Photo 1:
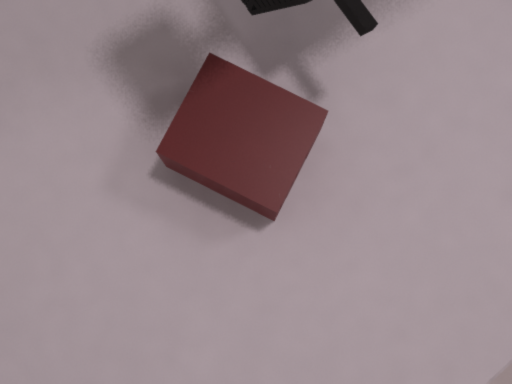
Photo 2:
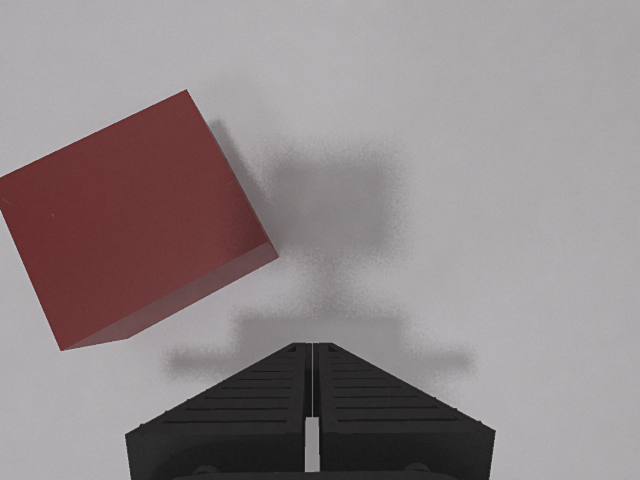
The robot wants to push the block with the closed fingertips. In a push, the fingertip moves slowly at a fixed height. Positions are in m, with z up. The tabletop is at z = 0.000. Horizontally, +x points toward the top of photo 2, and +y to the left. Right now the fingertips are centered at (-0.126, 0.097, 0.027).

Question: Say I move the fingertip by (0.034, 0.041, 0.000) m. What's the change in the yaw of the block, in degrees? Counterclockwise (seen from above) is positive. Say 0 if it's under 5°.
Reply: 0

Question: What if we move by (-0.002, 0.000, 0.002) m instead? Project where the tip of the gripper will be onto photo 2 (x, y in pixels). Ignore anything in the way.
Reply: (312, 373)

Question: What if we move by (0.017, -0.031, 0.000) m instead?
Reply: (409, 308)

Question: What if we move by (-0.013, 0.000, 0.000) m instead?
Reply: (312, 409)

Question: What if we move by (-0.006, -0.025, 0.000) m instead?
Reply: (393, 385)

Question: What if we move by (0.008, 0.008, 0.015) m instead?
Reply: (282, 343)
